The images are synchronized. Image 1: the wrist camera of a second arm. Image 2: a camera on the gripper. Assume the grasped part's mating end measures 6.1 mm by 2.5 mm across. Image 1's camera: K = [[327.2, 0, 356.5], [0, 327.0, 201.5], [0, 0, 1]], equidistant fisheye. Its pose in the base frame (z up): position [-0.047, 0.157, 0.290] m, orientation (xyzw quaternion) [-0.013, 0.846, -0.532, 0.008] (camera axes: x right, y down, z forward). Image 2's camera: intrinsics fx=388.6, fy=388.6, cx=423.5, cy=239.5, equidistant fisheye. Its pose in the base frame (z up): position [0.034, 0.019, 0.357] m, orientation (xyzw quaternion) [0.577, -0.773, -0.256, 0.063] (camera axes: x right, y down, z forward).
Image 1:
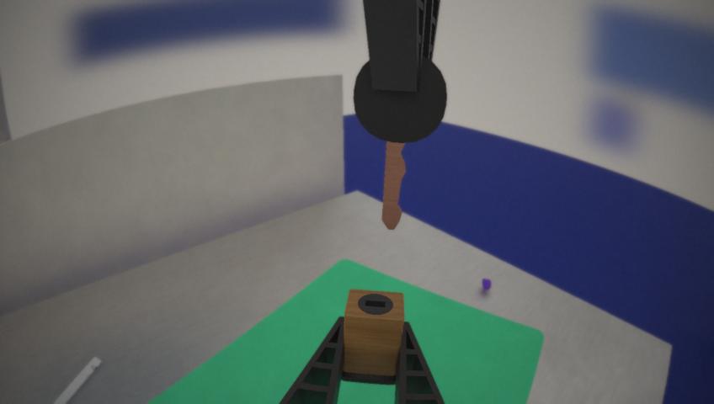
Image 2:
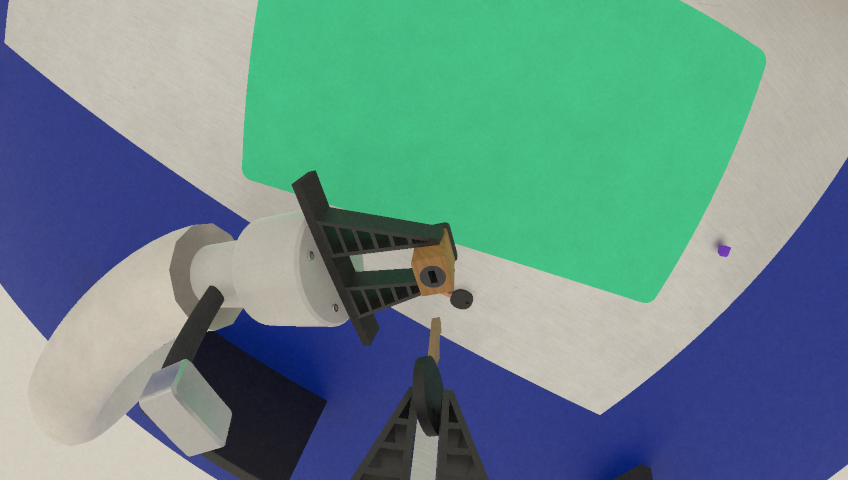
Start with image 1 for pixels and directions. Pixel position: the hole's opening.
(375,303)
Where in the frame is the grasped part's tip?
(390,228)
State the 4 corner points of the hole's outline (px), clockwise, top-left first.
(365,300), (385,301), (385,307), (365,305)
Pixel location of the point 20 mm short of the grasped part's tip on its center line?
(395,164)
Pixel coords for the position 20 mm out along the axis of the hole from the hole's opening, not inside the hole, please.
(379,252)
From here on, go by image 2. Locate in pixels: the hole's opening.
(432,276)
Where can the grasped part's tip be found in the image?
(437,319)
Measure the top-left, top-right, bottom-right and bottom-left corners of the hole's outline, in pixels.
(427,271), (434,270), (438,282), (431,283)
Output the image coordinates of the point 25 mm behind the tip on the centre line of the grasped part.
(433,364)
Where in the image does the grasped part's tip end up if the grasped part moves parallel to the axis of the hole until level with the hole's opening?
(440,281)
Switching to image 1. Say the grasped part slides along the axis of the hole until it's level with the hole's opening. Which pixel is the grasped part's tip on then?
(384,299)
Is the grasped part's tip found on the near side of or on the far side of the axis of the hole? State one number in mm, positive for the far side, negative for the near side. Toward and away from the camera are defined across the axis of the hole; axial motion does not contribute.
+2.7
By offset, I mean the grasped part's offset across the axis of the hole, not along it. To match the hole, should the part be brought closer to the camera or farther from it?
Closer
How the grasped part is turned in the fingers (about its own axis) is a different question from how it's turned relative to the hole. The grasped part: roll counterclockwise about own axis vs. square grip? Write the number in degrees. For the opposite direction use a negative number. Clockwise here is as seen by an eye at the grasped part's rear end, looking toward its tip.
+19
